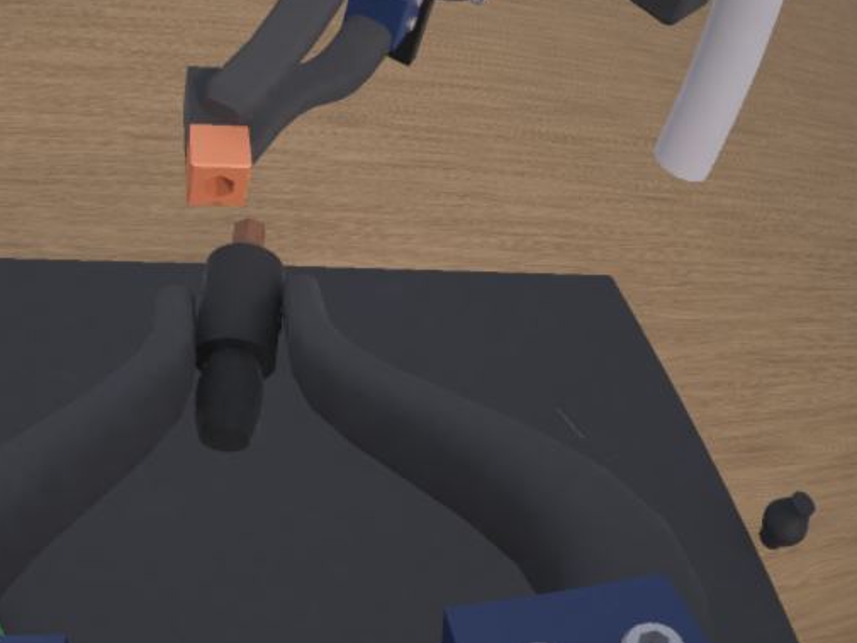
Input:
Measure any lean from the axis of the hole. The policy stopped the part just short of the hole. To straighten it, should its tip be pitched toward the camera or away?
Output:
Its tip should be pitched toward the camera.

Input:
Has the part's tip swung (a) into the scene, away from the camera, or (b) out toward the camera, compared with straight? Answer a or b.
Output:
a

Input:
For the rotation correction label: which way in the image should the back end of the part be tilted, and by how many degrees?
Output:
Right, 9°

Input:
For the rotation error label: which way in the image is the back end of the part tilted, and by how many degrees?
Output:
Left, 9°

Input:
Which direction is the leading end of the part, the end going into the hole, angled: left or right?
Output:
right

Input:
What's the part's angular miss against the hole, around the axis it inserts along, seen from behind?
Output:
9 degrees counterclockwise

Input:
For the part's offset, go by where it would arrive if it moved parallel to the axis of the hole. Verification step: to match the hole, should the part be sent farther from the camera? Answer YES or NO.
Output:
YES

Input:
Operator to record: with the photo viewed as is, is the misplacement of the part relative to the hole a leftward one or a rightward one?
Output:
Rightward

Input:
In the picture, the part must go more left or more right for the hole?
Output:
More left
